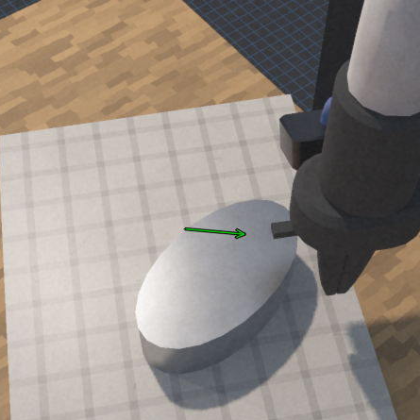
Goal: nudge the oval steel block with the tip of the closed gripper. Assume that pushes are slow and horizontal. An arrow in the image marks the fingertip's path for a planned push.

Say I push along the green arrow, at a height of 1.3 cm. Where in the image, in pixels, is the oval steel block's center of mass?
(219, 284)

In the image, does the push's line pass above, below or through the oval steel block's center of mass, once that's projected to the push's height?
Above it

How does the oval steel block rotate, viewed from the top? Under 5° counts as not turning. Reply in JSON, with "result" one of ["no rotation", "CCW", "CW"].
{"result": "CW"}
